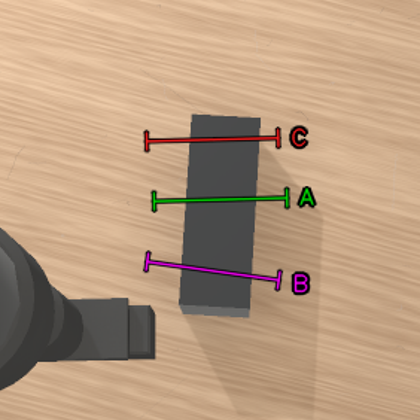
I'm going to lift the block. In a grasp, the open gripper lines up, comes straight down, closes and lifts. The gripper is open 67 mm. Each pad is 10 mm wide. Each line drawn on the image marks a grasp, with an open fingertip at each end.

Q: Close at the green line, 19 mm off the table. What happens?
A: It's held firmly, and lifts cleanly.
